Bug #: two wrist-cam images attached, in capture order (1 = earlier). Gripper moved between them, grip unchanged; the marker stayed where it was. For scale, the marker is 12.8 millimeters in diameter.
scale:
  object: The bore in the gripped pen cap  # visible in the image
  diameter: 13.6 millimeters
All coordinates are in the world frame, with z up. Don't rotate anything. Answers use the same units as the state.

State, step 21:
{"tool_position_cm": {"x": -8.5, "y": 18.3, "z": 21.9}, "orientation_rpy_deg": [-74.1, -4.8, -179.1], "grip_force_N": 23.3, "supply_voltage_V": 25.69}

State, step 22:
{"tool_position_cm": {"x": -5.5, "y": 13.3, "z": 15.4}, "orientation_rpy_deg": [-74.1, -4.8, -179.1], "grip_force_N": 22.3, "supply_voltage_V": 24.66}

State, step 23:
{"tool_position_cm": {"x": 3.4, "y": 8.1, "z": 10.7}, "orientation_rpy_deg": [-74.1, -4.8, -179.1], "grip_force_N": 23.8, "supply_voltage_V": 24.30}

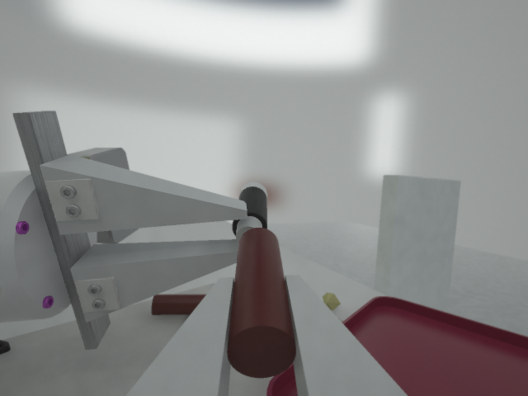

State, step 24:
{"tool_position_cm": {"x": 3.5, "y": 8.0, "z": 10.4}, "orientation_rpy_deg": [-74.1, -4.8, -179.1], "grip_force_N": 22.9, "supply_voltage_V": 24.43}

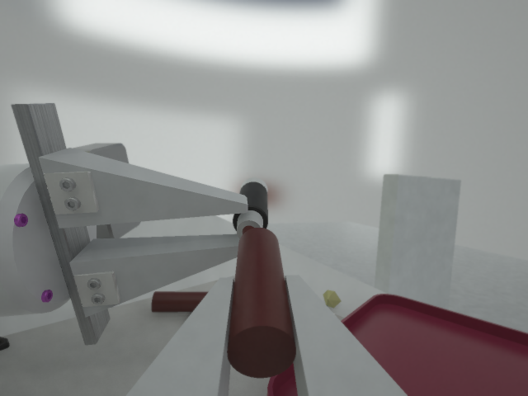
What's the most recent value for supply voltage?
24.43 V

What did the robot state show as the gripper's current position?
{"x": 3.5, "y": 8.0, "z": 10.4}

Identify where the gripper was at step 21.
{"x": -8.5, "y": 18.3, "z": 21.9}
